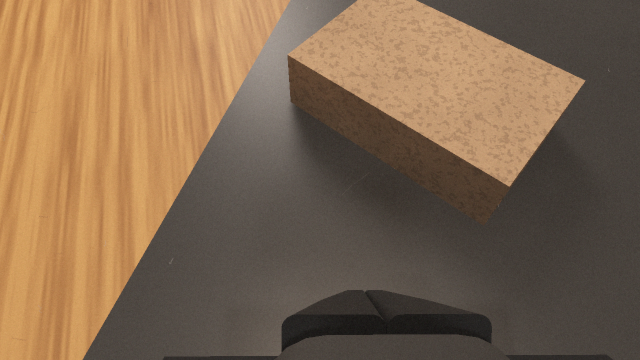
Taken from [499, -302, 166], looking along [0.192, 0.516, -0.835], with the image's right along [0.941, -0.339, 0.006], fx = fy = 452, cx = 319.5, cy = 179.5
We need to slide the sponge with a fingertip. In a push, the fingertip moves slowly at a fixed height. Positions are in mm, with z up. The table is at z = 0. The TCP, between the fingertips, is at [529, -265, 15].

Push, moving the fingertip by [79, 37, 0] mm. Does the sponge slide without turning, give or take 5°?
No.
